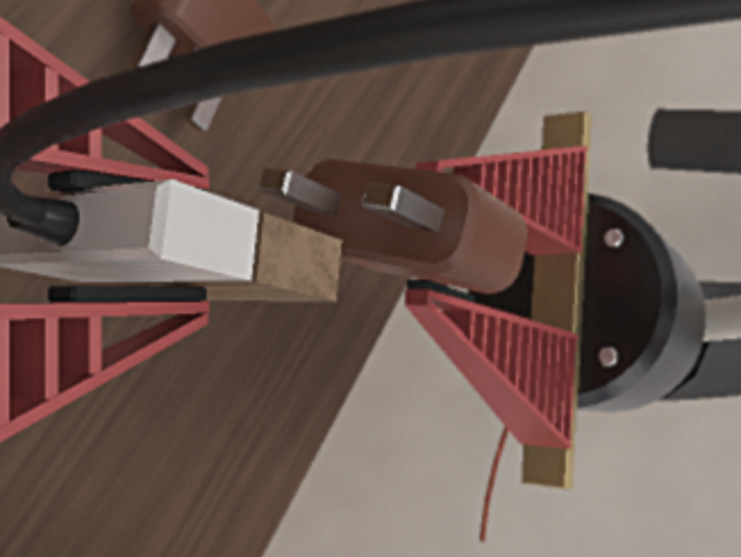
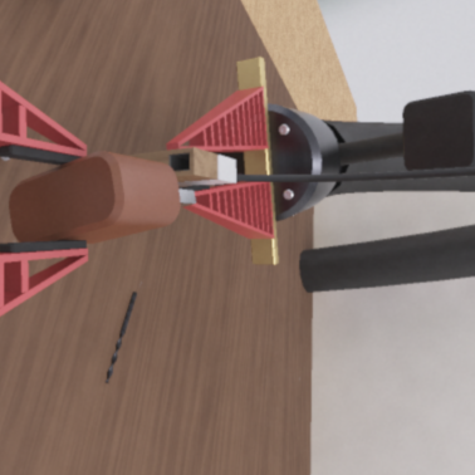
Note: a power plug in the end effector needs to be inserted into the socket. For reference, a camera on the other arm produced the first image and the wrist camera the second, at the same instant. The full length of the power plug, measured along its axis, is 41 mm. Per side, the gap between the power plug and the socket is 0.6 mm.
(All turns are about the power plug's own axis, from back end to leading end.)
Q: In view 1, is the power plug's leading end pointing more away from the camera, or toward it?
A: toward

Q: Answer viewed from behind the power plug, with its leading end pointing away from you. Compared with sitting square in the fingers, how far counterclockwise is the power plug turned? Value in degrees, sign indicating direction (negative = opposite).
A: +10.3

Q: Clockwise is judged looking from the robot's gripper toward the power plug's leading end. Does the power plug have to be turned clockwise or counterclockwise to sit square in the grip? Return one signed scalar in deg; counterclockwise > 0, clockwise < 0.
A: -10.3

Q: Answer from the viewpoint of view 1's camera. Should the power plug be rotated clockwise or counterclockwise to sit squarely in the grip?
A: counterclockwise

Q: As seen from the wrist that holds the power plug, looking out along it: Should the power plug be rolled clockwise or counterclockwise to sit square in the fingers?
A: clockwise

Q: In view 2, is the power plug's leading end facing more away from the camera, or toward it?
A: away
